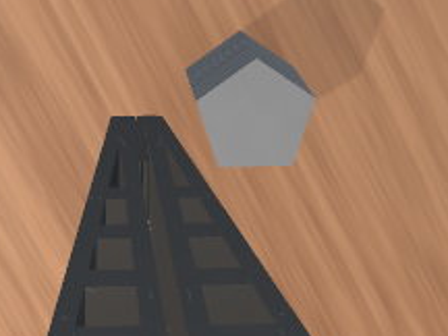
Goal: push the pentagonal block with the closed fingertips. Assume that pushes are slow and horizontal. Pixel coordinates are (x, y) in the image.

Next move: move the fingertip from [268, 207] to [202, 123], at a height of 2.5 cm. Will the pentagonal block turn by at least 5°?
Yes.

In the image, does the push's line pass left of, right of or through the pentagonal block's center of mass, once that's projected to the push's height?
Left of it

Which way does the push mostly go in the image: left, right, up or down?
up
